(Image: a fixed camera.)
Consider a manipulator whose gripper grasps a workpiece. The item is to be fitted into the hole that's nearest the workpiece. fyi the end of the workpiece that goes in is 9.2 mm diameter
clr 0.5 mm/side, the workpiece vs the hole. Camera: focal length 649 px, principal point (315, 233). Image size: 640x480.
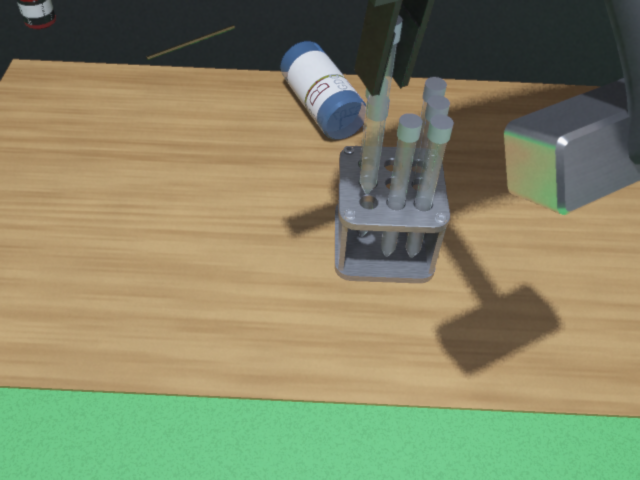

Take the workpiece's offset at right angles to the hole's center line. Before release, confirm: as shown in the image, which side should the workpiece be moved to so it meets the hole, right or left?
Right

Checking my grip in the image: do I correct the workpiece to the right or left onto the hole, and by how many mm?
Right, 1.7 mm

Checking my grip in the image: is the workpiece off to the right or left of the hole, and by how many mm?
Left, 1.7 mm
